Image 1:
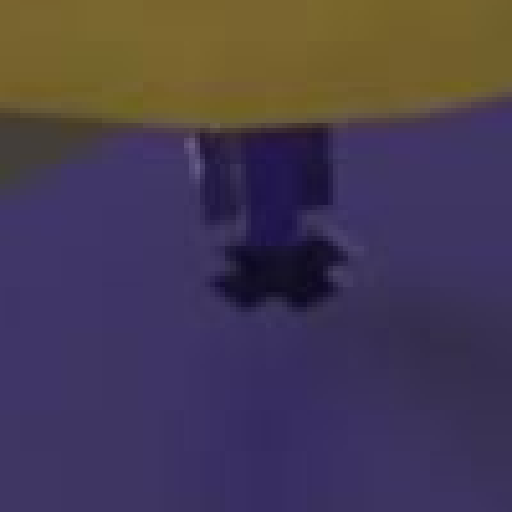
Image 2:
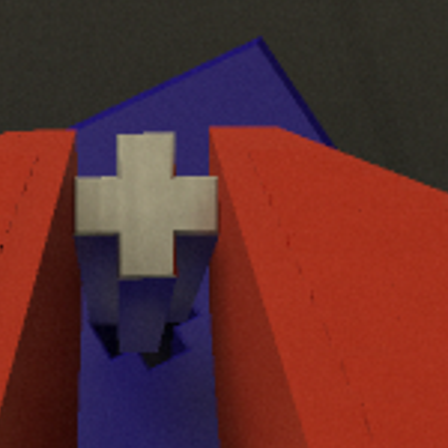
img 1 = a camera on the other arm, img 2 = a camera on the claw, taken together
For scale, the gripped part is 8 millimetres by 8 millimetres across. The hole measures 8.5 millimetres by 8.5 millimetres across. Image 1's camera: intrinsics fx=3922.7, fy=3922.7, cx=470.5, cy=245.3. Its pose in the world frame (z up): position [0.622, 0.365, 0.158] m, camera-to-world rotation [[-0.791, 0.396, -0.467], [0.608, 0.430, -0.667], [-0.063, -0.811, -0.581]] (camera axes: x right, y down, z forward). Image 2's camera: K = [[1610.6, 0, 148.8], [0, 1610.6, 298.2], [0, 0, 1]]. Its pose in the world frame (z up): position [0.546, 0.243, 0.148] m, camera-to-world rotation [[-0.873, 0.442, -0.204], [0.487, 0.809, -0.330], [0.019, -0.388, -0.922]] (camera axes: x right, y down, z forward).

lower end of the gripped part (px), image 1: (265, 197)
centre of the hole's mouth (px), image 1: (284, 267)
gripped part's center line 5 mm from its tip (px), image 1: (260, 144)
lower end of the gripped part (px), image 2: (137, 304)
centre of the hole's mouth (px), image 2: (144, 318)
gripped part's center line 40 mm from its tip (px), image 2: (144, 227)
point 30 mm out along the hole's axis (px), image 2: (151, 157)
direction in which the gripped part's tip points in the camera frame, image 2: [-0.02, 0.12, 0.99]
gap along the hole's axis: 6 mm
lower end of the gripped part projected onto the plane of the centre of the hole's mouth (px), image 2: (136, 332)
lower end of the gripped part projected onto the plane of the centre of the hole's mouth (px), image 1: (275, 281)
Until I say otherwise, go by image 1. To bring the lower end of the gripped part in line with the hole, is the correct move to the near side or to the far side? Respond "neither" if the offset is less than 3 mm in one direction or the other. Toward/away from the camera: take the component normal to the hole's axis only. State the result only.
neither
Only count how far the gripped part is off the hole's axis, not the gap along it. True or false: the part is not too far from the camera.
True
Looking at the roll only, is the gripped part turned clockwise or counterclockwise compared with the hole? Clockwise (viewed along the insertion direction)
clockwise
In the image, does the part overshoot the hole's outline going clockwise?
Yes.
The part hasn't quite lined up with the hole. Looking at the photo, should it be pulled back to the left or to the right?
It should be pulled back to the right.
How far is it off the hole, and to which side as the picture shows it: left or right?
1 mm to the left
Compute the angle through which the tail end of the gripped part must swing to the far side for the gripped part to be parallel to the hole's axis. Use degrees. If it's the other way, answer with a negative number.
+16.1
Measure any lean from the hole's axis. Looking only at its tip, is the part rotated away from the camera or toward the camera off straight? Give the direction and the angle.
Away from the camera, 16.1°
